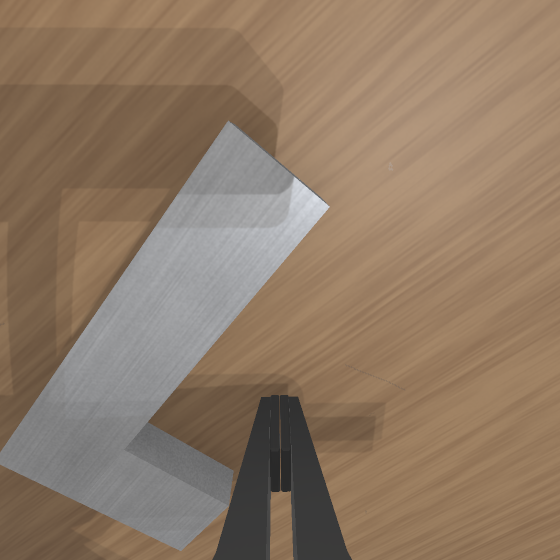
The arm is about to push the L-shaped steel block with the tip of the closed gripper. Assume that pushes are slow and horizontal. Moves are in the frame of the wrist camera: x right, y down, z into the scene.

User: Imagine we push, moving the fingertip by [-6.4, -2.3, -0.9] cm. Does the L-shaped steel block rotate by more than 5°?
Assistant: Yes.

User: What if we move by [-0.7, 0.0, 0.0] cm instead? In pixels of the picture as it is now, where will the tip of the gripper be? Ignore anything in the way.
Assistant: [254, 414]

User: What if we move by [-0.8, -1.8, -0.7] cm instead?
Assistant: [249, 358]
